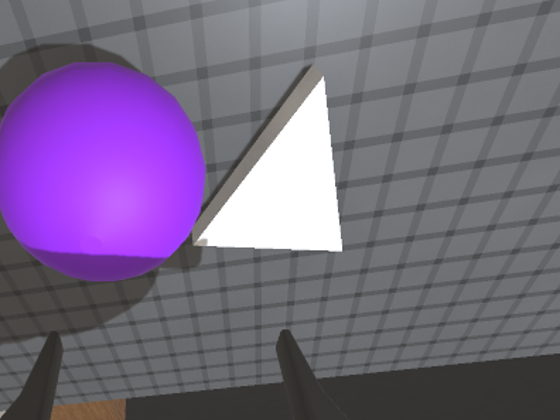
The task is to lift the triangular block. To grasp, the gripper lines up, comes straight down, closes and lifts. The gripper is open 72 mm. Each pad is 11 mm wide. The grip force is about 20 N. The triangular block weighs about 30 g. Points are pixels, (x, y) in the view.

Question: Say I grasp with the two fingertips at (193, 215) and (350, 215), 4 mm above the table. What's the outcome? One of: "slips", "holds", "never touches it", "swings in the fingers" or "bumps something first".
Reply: holds
